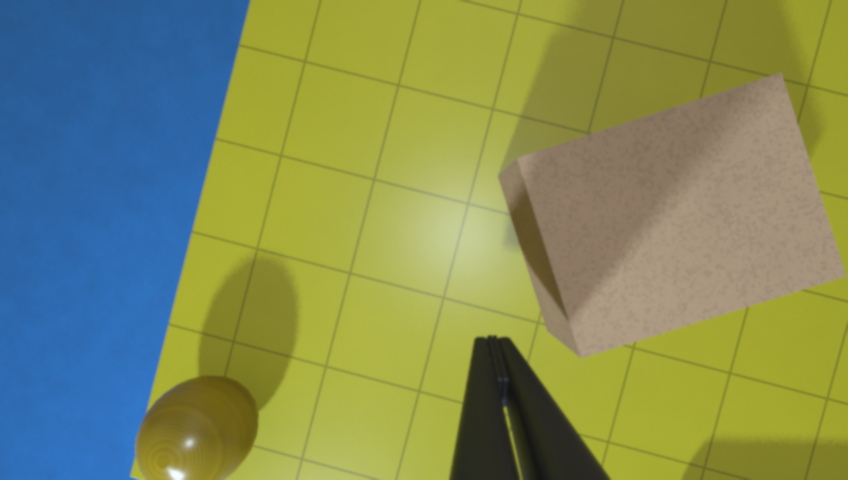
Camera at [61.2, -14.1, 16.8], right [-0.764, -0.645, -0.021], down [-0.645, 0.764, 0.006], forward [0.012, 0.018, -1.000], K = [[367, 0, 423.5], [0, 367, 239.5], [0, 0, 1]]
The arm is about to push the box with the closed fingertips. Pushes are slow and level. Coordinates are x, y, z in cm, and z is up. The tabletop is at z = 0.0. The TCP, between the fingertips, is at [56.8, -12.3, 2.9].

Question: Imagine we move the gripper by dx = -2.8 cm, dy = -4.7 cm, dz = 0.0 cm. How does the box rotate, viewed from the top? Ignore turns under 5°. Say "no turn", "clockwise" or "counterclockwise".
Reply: counterclockwise
